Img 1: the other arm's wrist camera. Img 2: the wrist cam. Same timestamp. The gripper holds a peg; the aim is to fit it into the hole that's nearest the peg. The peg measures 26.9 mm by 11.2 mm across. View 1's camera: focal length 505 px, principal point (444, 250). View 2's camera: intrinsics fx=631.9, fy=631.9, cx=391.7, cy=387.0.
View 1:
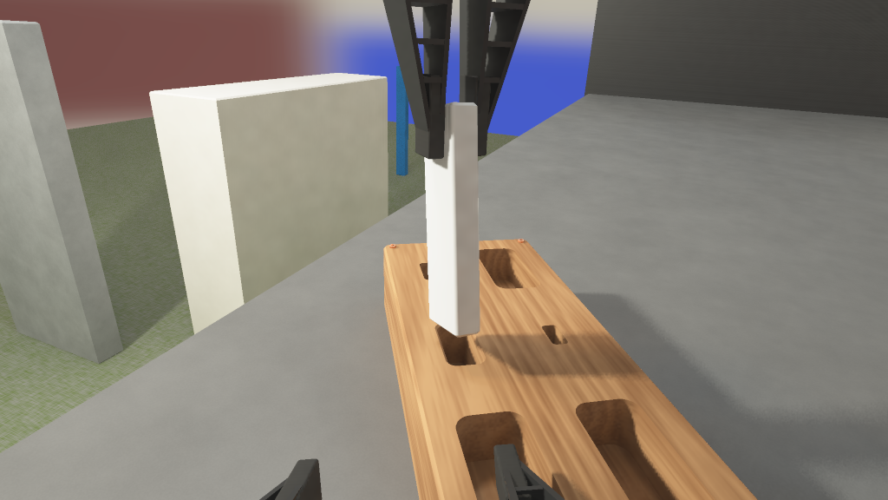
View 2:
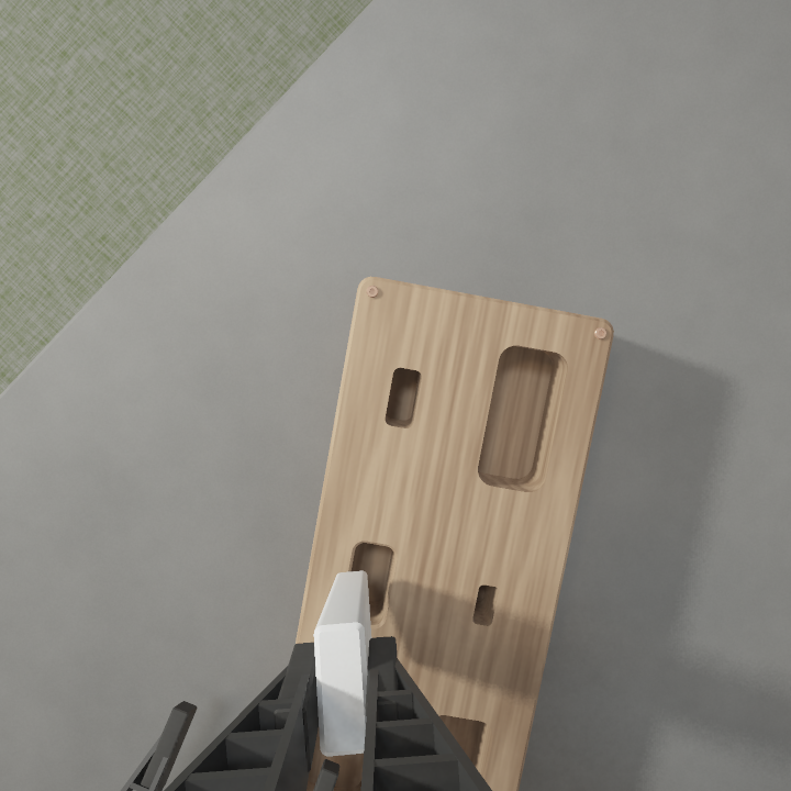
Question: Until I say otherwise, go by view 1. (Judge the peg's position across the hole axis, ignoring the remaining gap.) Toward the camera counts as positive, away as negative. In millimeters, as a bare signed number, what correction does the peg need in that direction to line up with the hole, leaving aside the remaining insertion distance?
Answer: -6.2

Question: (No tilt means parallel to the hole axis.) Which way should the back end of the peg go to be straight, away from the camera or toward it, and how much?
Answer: Toward the camera, 13.0 degrees.

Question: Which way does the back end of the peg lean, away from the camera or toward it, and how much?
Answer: Away from the camera, 13.0 degrees.

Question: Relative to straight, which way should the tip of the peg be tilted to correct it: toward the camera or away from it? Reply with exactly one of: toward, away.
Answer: away

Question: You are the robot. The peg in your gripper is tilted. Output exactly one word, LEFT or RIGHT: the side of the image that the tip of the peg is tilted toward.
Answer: RIGHT

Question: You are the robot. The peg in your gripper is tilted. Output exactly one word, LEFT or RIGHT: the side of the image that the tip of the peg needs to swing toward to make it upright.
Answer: LEFT

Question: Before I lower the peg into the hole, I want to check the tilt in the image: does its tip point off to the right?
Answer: Yes

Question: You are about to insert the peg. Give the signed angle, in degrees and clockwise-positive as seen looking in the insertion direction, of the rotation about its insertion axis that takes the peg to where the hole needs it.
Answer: +14.4°

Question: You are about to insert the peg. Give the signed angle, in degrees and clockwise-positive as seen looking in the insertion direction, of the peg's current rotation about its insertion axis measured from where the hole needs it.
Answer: -14.4°

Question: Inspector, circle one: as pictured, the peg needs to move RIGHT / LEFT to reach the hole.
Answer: Right

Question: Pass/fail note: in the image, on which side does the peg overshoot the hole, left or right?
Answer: Left
